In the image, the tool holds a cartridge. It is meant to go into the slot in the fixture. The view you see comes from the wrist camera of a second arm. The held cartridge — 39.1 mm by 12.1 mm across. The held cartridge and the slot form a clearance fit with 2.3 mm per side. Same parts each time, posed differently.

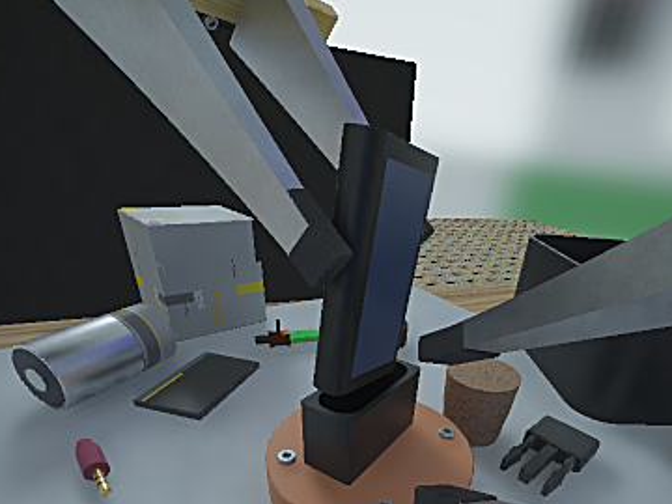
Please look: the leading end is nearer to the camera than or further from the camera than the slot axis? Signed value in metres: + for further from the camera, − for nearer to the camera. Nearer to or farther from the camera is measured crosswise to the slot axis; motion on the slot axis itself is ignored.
-0.005
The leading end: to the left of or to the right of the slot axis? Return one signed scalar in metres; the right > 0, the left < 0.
-0.003
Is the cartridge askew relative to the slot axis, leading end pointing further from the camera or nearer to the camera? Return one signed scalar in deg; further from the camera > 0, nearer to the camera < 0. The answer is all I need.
-6
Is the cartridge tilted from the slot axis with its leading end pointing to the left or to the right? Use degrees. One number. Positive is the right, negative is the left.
-7
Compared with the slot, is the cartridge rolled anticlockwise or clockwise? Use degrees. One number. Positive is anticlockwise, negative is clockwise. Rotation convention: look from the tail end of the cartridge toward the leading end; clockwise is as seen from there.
0
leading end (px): (357, 375)
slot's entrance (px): (366, 382)

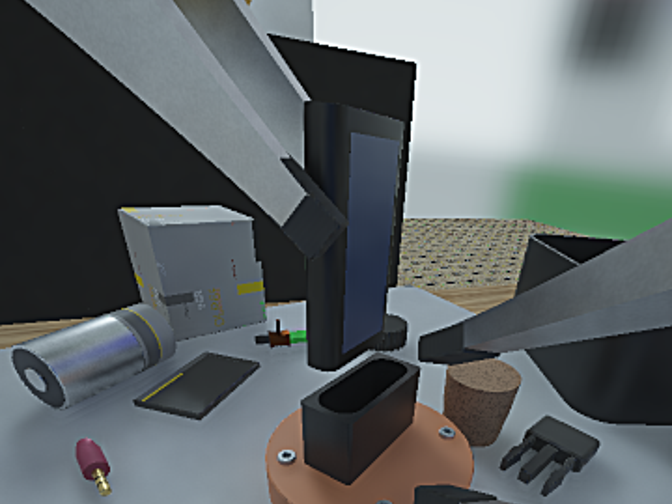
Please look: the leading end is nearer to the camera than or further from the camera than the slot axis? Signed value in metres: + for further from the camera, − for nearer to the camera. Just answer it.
0.005
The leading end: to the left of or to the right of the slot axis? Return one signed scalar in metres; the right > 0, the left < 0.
-0.007
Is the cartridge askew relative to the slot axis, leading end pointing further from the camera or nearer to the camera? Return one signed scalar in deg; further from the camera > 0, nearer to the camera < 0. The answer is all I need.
-2
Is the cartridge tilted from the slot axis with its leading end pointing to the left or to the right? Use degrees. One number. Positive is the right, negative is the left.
-1
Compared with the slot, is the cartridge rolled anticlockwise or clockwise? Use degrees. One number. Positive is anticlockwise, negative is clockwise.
4
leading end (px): (348, 349)
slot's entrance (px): (366, 382)

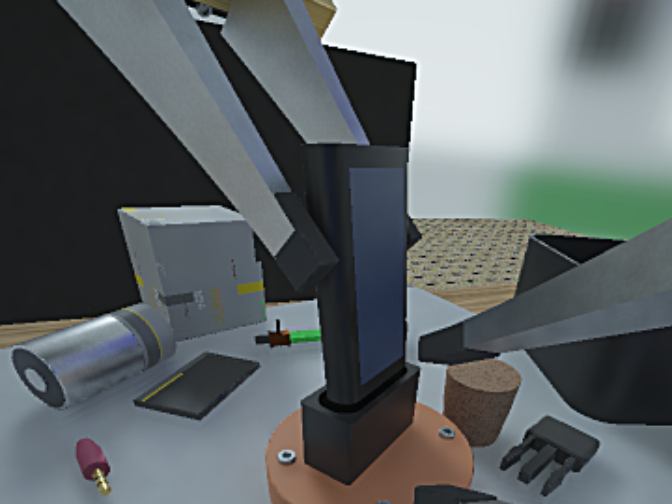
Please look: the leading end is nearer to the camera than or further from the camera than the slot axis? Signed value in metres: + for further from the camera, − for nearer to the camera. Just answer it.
-0.003
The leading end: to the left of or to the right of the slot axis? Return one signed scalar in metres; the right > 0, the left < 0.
0.001
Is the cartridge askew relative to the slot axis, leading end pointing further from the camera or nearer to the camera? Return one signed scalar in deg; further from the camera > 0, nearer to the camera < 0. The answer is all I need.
-3
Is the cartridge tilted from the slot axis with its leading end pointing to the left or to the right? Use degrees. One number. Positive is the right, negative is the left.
5
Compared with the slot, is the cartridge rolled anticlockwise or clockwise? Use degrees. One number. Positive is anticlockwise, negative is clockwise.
0
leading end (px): (369, 378)
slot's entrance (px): (366, 382)

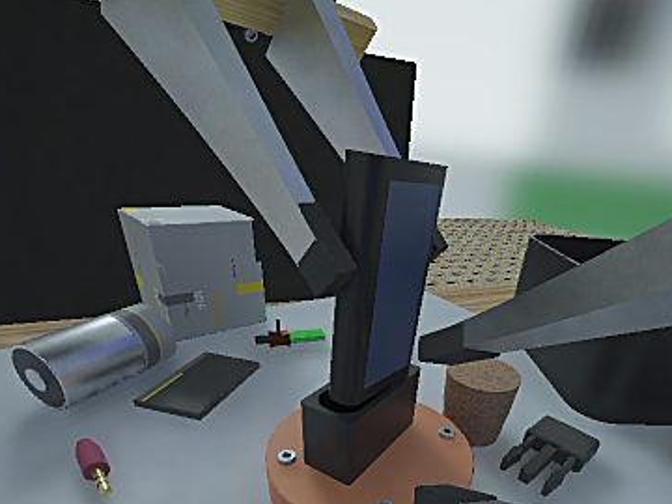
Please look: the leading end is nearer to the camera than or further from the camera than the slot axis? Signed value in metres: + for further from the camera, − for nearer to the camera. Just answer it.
-0.002
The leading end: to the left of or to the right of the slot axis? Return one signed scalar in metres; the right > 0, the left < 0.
0.002
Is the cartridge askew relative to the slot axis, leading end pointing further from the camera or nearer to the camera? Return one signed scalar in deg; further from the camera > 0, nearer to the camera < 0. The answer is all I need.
-2
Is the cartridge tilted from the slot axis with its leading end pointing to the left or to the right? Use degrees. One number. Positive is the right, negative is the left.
-4
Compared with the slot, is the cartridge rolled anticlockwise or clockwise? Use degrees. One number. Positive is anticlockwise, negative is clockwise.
-3
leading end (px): (371, 382)
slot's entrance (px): (366, 382)

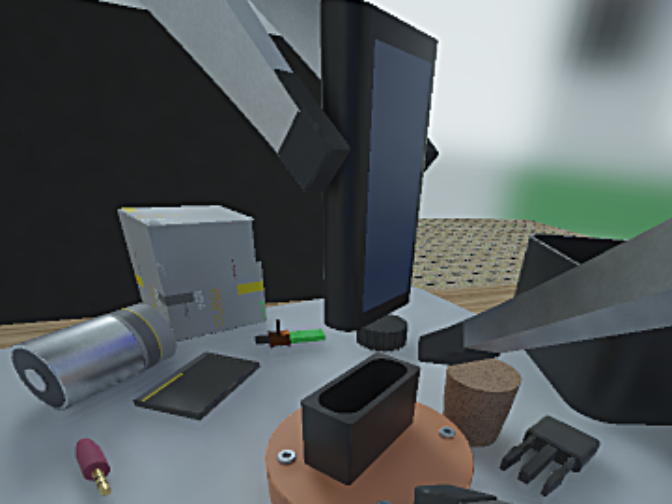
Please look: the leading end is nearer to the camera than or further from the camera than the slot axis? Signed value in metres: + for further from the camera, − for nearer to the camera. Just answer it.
0.000
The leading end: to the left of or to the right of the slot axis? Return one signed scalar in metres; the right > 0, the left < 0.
0.000
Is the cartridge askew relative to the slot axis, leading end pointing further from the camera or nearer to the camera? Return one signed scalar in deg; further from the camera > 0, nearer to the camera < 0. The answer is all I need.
0
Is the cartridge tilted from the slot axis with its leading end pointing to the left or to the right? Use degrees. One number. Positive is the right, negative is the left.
0
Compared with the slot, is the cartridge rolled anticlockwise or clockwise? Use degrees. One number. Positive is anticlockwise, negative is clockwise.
0
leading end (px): (370, 311)
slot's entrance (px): (366, 382)

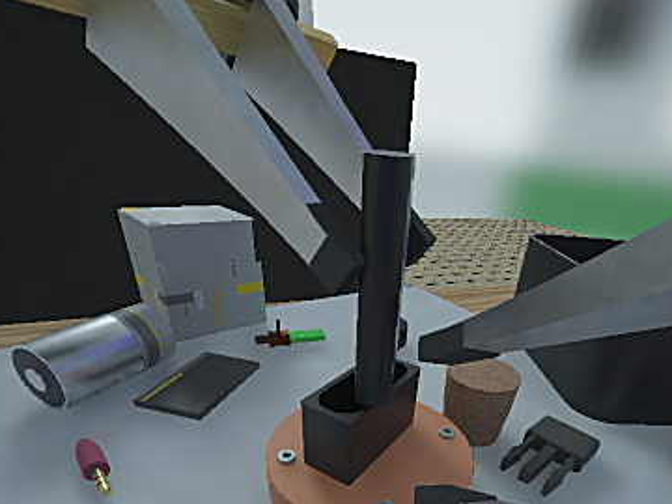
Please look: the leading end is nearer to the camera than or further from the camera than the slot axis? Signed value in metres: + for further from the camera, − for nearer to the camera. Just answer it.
0.001
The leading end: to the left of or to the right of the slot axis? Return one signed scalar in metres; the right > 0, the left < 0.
0.004
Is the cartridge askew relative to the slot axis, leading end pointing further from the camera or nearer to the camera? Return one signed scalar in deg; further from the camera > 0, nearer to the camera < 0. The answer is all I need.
0
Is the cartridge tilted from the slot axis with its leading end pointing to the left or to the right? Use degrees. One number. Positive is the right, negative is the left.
0
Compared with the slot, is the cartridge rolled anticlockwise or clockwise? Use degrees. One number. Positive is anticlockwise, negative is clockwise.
26
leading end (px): (376, 376)
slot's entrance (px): (366, 382)

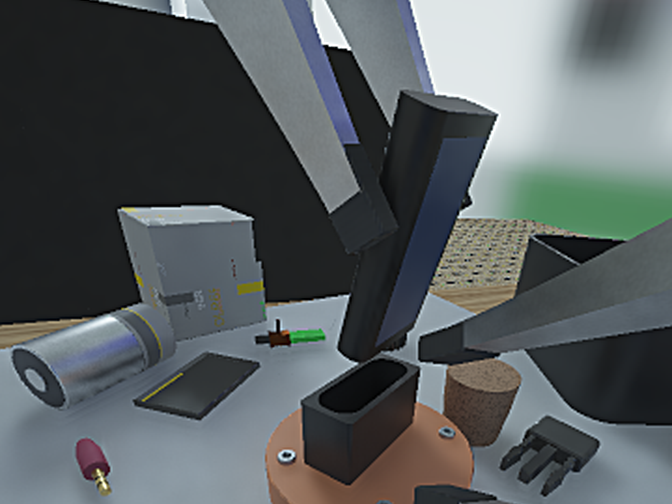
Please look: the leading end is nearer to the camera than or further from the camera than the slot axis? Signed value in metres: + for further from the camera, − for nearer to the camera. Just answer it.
0.006
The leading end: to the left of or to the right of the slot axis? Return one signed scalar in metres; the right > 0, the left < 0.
0.003
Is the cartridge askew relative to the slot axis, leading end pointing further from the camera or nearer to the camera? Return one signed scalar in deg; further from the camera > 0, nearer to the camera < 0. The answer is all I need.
11
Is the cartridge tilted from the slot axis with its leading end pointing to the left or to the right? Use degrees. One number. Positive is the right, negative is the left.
-12
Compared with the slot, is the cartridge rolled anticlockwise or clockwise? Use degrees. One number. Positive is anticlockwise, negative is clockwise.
0
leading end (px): (378, 335)
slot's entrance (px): (366, 382)

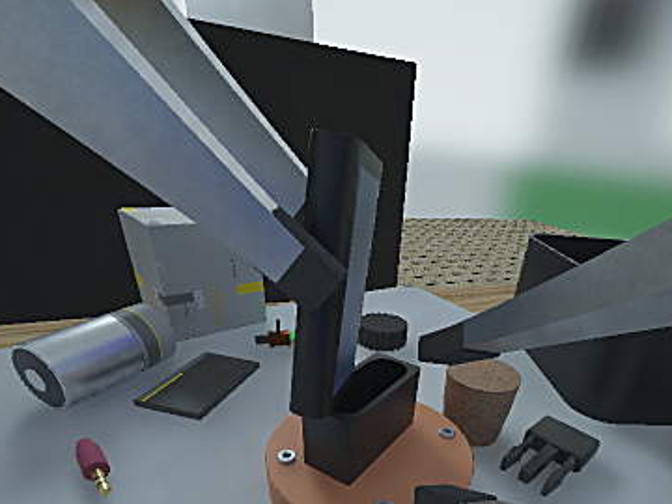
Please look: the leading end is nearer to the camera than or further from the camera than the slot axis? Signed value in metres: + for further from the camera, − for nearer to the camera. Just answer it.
-0.013
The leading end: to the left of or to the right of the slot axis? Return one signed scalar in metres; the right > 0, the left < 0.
-0.014
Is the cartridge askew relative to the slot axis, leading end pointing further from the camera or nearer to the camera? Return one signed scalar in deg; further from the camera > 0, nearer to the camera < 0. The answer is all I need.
-9
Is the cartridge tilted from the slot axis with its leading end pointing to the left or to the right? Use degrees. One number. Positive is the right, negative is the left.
-6
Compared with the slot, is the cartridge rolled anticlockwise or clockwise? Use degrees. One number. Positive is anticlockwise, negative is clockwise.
22
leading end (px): (324, 393)
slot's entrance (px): (366, 382)
